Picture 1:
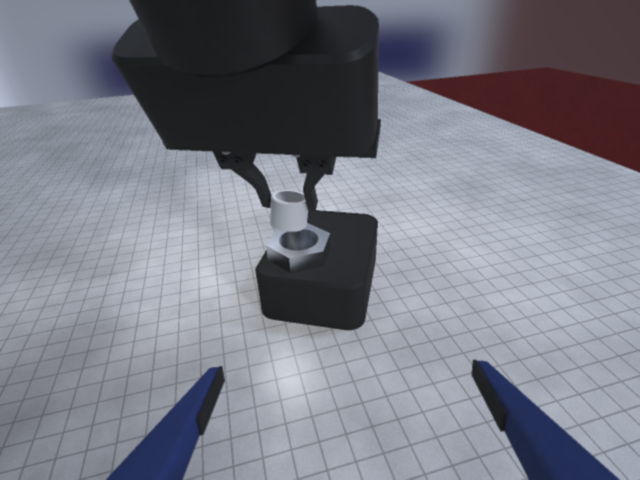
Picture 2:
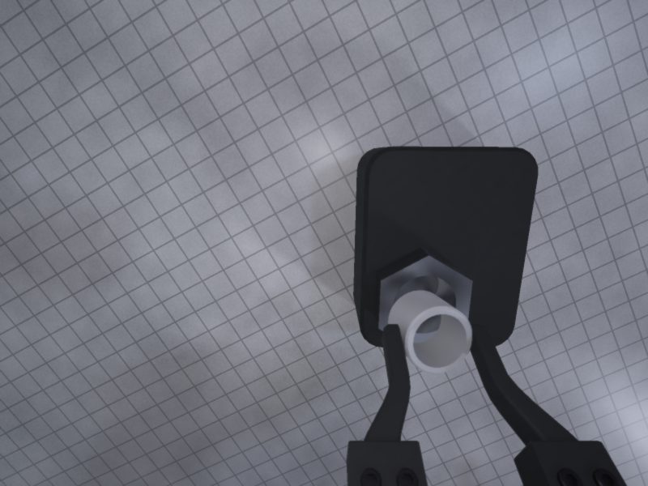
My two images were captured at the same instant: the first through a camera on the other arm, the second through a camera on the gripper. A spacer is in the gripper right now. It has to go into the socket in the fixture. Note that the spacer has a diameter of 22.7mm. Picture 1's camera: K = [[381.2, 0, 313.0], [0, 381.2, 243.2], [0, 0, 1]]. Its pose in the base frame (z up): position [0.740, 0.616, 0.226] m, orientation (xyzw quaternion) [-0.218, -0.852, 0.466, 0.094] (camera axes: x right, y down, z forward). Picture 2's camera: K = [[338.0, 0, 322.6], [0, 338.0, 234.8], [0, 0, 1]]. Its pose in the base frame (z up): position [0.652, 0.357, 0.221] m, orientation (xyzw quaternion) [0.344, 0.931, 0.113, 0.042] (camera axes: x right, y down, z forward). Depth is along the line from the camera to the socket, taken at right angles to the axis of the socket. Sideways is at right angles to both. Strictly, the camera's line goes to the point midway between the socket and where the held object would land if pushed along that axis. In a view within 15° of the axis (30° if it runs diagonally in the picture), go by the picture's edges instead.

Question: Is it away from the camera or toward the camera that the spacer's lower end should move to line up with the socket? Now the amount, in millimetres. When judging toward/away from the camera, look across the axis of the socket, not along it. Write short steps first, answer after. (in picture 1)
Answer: Picture 1: leading end at [288, 223], socket at [298, 239]
Picture 2: leading end at [418, 320], socket at [424, 305]
Let g be the gap along the axis, d the offset away from picture 1's camera, and s the offset to the right in picture 1
s ≈ -5.7 mm
In picture 1 it looks 10.4 mm out along the axis: 0.84 g + 0.54 d + 0.01 s = 10.4
In picture 2 it looks 3.3 mm out along the axis: 0.5 g - 0.83 d + 0.24 s = 3.3
Solving: g = 11.6 mm, d = 1.4 mm
Answer: 1.4 mm toward
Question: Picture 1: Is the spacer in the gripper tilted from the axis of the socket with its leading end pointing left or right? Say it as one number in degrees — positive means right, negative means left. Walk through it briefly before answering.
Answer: Leading end at [288, 223]
10 mm back along its center line: [289, 208]
If it were straight, that would be at [286, 208]
The difference has a component of 2.5 px right
At about 1.66 px/mm, that's 2.5 / 1.66 = 1.5 mm
Its back end leans asin(1.5 / 10) = 9° that way, so its leading end points left
Answer: -9
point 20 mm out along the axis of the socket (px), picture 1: [296, 211]
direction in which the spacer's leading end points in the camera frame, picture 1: [-0.10, 0.87, 0.48]
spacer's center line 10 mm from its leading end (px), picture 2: [429, 331]
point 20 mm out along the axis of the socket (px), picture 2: [441, 330]
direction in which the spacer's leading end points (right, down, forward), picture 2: [-0.12, -0.13, 0.98]
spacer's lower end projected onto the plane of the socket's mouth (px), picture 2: [410, 306]
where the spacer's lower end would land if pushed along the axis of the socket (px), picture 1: [289, 238]
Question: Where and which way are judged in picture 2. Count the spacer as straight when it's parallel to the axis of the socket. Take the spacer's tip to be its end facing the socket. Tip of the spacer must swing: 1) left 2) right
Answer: 2
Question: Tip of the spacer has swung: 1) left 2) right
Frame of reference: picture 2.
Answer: 1
